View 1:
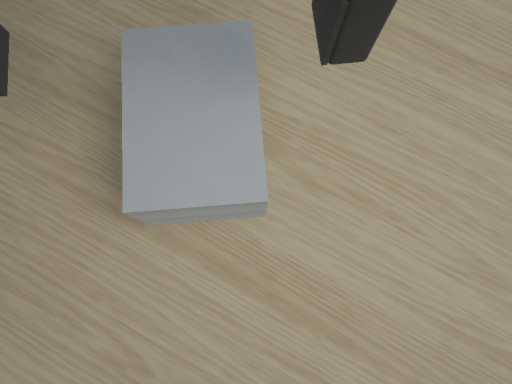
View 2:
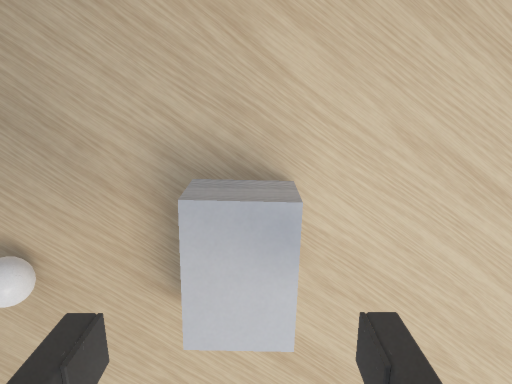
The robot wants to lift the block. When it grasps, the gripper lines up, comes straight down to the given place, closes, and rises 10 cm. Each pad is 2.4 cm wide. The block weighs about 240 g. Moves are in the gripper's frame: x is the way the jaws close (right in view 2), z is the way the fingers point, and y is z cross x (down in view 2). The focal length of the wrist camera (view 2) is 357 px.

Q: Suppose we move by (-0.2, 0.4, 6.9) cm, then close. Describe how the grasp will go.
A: It's held firmly, and lifts cleanly.

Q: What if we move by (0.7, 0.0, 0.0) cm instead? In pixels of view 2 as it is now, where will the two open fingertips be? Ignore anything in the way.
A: (123, 337) and (373, 336)

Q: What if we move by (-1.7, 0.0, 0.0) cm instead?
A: (65, 337) and (316, 336)
